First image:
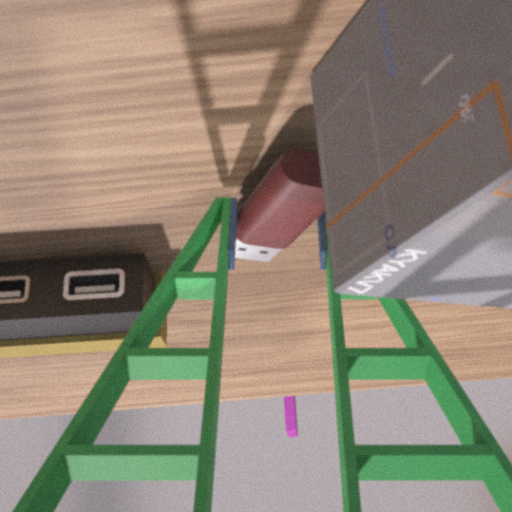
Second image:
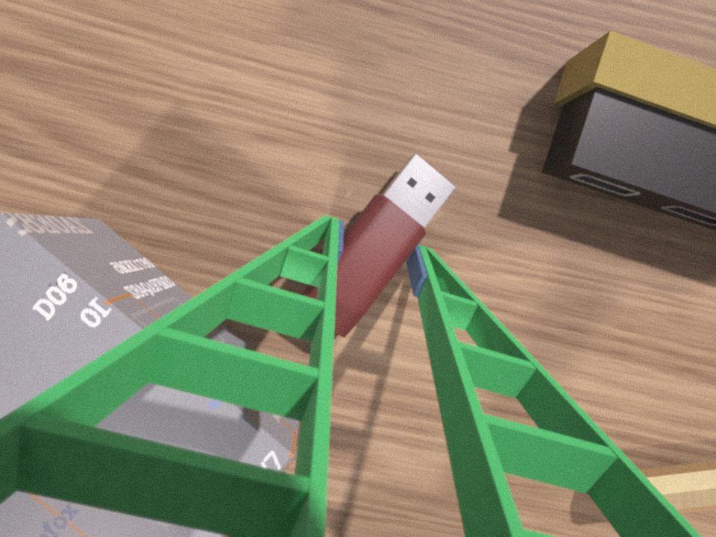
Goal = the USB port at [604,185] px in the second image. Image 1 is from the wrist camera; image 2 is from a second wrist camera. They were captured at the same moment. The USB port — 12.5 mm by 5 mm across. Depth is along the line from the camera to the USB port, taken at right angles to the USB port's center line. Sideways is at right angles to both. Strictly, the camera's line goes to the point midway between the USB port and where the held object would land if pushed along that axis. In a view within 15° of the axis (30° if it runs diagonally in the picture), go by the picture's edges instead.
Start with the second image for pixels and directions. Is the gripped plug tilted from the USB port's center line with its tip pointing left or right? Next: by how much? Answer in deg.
Right, 19°

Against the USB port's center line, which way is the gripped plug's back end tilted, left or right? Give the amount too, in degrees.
Left, 19°

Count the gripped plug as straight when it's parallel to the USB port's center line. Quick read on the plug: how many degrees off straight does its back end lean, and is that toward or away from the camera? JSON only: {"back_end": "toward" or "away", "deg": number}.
{"back_end": "toward", "deg": 8}

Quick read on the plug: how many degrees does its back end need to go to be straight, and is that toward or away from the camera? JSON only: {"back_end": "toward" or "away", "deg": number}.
{"back_end": "away", "deg": 8}

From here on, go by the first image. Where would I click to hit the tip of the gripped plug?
(245, 250)

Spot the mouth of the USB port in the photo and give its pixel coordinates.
(94, 284)

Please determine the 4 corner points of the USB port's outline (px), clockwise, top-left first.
(69, 276), (120, 273), (119, 292), (67, 295)

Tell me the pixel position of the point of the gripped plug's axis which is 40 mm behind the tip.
(311, 175)

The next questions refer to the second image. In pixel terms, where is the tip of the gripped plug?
(433, 171)

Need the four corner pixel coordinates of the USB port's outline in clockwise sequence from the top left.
(573, 177), (584, 175), (636, 192), (623, 194)

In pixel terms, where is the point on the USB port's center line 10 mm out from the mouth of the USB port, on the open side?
(590, 227)

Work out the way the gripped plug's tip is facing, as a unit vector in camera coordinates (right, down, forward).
[0.61, -0.79, 0.02]

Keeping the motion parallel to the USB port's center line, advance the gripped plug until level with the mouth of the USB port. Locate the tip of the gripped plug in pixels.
(445, 135)

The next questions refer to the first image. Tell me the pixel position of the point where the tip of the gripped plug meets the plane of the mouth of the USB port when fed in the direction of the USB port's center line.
(247, 263)
